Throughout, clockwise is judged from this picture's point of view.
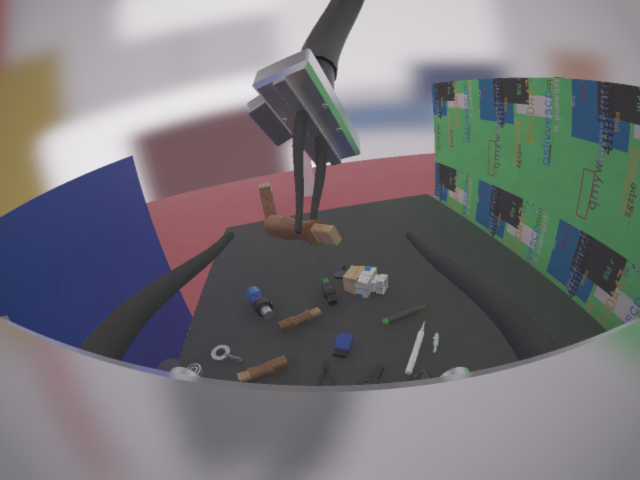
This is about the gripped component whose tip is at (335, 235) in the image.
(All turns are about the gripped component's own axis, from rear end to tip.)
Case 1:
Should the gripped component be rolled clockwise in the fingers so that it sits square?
no
